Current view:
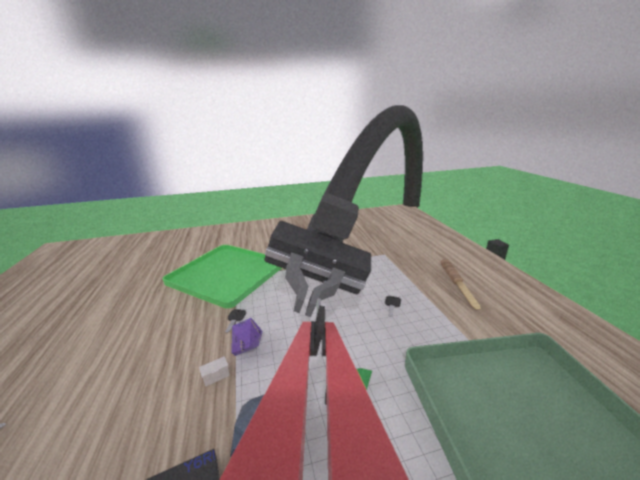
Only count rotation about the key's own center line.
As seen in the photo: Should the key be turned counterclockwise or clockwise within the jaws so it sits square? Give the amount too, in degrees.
counterclockwise, 12°
